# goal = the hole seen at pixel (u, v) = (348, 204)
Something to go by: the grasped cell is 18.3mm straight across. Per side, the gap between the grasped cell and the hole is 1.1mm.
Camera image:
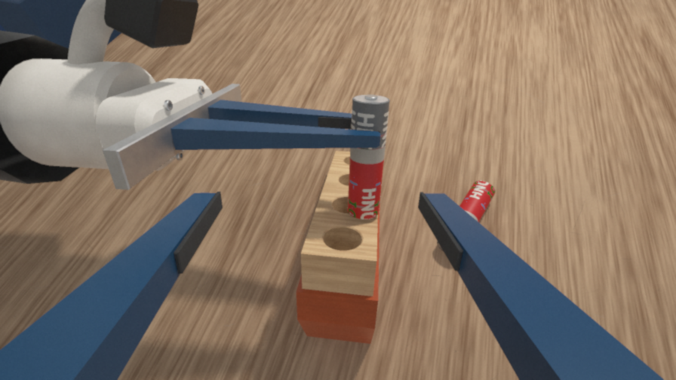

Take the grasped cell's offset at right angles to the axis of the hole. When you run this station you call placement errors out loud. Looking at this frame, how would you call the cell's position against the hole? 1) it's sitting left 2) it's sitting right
2
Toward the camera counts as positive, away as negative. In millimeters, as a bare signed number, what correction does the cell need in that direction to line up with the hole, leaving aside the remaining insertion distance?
-11.3
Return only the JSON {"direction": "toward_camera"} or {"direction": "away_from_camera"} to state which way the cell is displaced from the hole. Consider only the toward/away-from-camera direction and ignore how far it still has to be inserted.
{"direction": "toward_camera"}
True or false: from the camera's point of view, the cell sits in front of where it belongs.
True
